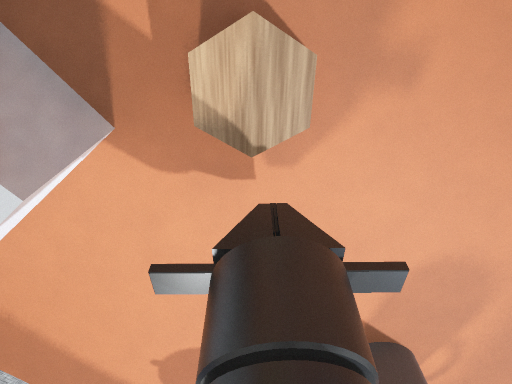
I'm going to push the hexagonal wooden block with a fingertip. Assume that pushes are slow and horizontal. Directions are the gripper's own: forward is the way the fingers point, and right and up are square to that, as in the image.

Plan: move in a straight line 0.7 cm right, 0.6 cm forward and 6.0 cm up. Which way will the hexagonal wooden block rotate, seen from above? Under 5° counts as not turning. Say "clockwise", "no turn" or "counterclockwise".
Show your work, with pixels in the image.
The push goes from (272, 211) to (288, 114).
In the image, it goes mostly up.
The center of mass is at (252, 86).
The push's line passes right of the center of mass.
Pushing up, right of the center of mass, turns it counterclockwise.
Answer: counterclockwise
